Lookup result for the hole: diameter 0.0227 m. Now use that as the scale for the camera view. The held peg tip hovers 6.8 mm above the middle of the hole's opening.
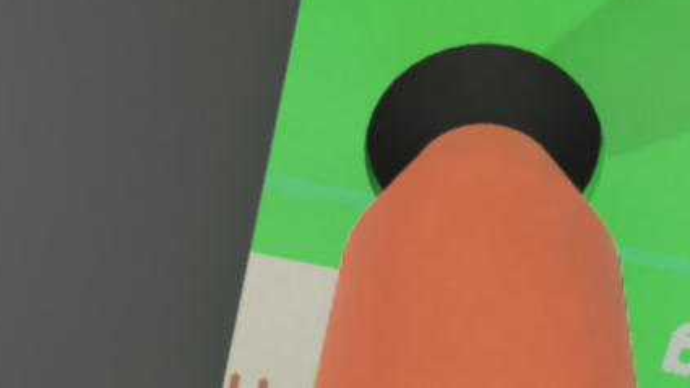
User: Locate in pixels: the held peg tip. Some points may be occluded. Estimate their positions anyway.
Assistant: [484, 190]
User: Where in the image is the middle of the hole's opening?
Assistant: [484, 154]
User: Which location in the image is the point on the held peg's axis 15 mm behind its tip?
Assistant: [480, 296]
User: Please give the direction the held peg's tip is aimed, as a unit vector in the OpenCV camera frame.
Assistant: [0.04, -0.37, 0.93]
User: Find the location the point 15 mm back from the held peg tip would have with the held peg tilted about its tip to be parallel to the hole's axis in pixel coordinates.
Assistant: [487, 287]
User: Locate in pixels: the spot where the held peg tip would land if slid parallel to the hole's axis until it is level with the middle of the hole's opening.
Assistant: [484, 154]
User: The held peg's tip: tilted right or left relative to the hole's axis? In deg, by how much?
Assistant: 2 degrees right
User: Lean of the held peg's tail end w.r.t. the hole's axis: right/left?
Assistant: Left
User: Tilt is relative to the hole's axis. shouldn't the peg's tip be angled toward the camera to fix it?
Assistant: no
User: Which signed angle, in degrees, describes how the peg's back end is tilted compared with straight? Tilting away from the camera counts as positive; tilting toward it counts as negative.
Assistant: +3°
